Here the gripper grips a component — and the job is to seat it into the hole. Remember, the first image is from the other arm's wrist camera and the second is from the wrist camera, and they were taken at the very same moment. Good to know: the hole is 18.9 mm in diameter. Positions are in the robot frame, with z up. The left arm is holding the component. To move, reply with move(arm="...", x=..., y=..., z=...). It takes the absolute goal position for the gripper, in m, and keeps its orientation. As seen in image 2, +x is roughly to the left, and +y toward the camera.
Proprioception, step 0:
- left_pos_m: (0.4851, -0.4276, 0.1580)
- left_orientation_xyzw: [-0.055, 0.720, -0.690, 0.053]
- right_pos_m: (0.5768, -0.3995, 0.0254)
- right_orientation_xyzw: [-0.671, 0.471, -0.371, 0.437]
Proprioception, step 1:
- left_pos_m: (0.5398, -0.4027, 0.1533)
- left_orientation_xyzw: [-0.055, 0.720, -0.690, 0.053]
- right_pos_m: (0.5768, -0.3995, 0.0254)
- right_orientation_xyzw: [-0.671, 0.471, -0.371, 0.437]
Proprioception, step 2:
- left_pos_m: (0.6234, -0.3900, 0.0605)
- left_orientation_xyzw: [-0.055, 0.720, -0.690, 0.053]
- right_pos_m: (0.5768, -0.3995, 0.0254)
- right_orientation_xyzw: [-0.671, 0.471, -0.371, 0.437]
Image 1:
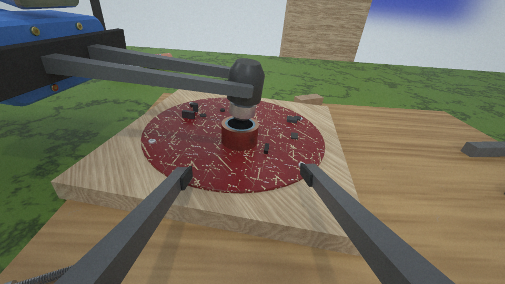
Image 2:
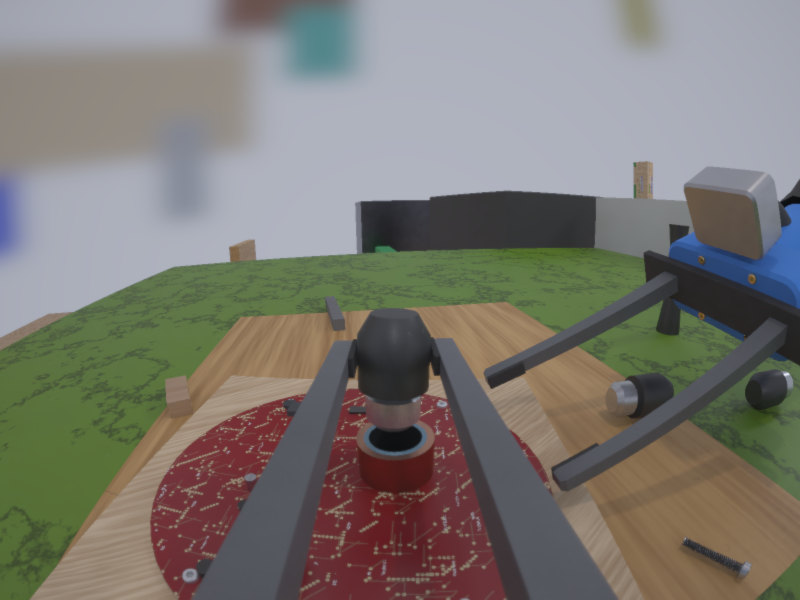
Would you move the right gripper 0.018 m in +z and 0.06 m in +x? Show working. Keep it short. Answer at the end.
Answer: Now at (0.5768, -0.3995, 0.0254)
Move by (0.0600, 0.0000, 0.0180)
x: 0.5768 + 0.0600 = 0.6368
y: -0.3995 + 0.0000 = -0.3995
z: 0.0254 + 0.0180 = 0.0434
So: move(arm="right", x=0.6368, y=-0.3995, z=0.0434)

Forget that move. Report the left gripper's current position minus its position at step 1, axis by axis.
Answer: (0.0836, 0.0127, -0.0928)

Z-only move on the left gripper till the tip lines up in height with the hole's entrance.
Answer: move(arm="left", x=0.6234, y=-0.3900, z=0.0548)
